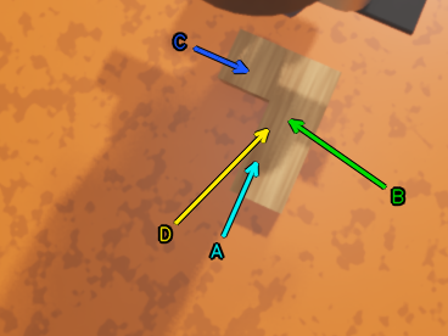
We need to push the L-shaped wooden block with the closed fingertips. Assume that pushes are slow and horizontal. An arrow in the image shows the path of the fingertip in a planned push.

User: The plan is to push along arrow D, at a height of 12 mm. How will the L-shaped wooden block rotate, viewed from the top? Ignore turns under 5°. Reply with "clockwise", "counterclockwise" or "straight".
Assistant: counterclockwise
